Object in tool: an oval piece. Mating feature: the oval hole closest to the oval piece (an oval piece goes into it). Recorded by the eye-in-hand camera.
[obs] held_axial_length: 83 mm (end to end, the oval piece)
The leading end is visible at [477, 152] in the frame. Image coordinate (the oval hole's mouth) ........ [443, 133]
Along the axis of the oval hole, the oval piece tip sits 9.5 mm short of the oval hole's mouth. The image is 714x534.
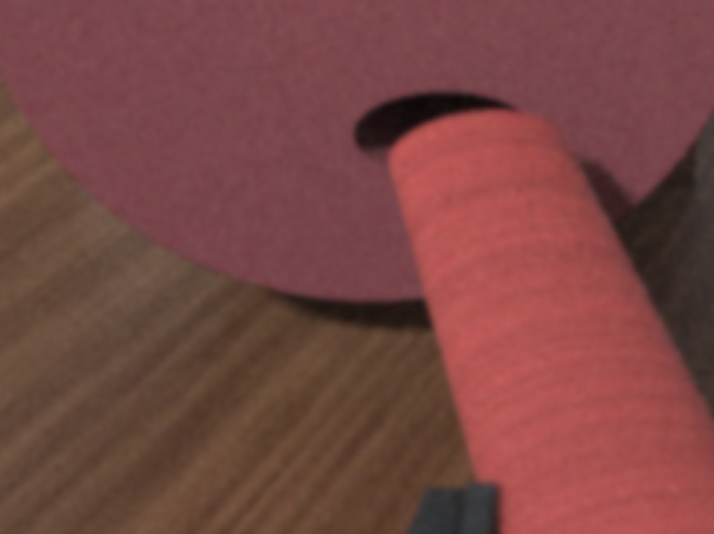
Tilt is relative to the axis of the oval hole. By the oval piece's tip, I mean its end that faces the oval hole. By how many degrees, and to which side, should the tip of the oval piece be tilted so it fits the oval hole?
9° to the right

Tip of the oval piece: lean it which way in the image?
Right

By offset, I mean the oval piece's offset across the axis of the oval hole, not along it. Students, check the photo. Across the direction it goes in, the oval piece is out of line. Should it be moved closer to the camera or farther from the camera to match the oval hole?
Farther

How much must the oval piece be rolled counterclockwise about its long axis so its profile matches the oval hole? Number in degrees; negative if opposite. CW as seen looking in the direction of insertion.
-2

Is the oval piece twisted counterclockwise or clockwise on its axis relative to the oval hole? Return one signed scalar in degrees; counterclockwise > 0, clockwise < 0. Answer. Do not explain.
+2

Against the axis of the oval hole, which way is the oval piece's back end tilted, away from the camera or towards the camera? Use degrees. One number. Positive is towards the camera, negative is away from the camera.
+1

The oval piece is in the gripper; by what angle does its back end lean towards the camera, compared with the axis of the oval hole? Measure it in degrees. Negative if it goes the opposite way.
+1

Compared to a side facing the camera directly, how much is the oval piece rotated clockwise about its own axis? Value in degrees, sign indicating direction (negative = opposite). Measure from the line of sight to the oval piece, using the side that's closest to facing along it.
+18

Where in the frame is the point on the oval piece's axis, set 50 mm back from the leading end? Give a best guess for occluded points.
[597, 448]

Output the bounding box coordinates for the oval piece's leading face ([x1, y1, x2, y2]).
[389, 110, 563, 193]

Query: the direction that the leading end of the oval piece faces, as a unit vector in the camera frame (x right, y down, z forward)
[-0.25, -0.35, 0.90]

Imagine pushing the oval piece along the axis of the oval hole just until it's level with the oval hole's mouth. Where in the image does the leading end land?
[476, 111]

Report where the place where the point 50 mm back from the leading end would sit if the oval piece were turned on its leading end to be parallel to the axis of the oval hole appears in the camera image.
[489, 470]

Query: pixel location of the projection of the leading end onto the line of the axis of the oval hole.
[442, 175]

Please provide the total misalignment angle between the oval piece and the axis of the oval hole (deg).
9°
